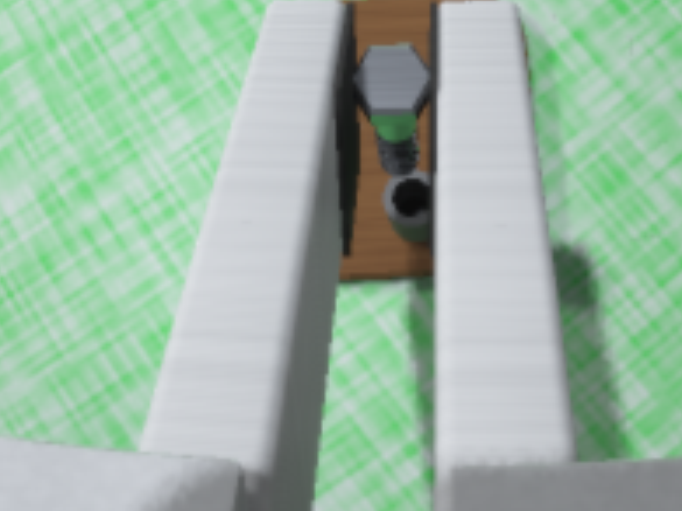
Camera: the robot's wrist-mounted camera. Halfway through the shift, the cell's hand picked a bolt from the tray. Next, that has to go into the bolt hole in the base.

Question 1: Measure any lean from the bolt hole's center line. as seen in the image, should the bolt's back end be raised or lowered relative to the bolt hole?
it should be lowered.
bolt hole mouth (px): (412, 197)
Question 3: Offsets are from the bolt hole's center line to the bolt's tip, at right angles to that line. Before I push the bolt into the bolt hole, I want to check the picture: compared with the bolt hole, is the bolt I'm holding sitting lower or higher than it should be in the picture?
lower
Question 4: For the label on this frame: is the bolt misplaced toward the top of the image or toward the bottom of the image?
Bottom
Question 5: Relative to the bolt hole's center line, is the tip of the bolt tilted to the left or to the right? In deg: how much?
left, 1 degree
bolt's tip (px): (399, 159)
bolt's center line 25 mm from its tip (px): (391, 81)
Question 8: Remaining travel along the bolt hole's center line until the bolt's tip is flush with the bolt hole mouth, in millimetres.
Can't tell exactly when looking along the axis: about 28 to 46 mm. A look from the side would help.
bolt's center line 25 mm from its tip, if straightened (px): (387, 105)
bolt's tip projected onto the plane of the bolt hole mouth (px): (411, 213)
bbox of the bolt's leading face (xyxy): [380, 141, 418, 177]
